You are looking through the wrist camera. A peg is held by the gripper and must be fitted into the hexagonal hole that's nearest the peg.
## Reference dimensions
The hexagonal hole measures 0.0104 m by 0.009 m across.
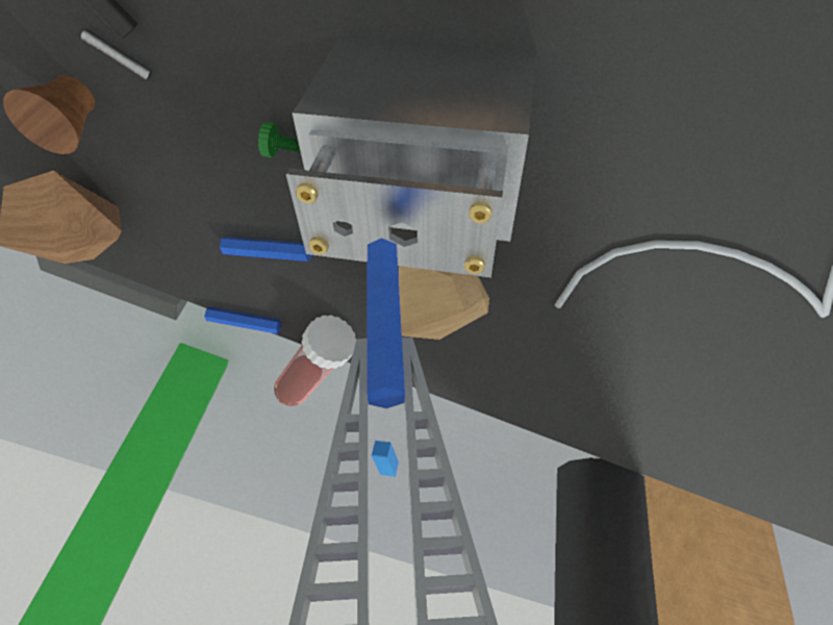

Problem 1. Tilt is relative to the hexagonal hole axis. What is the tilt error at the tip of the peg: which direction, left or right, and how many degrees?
Left, 13.6°
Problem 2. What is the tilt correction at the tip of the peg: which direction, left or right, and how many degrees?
Right, 13.6°
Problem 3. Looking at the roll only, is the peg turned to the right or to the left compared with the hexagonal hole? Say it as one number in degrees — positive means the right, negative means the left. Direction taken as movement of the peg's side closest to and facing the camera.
+2.6
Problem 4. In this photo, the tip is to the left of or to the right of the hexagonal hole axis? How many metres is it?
0.0047 m left
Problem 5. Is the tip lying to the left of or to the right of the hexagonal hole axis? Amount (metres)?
0.0047 m left
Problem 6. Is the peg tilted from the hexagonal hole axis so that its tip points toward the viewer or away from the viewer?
away
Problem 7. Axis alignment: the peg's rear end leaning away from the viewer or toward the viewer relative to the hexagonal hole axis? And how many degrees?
4.4 deg toward
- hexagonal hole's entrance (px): (402, 235)
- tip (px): (382, 250)
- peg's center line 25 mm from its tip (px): (383, 315)
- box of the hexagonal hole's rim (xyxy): [388, 223, 417, 246]
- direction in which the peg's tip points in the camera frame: [-0.06, -0.77, 0.63]
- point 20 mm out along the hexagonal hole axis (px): (388, 283)
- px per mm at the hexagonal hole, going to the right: 3.3
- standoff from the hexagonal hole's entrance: 0.0086 m
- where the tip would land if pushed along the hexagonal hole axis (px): (388, 230)
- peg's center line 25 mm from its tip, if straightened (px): (360, 315)
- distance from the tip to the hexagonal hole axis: 0.0047 m
